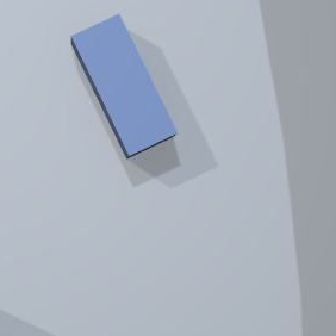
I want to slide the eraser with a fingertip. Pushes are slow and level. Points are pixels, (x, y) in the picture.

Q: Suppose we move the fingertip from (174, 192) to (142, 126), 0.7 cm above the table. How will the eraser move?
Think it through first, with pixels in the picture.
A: In the picture, it goes mostly up.
The center of mass is at (122, 87).
The push's line passes through the center of mass.
Pushing up, through the center of mass, slides it with almost no turn.
Answer: It slides along with almost no turn.
